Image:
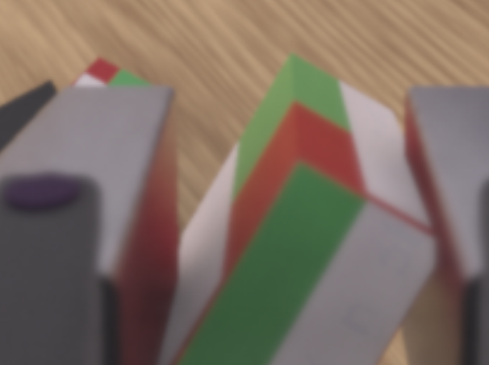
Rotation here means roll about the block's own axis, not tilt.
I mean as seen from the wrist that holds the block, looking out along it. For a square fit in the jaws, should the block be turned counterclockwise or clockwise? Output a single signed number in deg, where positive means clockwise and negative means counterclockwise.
-30.6

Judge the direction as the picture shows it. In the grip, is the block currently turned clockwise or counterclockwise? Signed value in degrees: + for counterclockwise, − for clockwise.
-30.6

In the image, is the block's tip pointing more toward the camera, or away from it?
Away
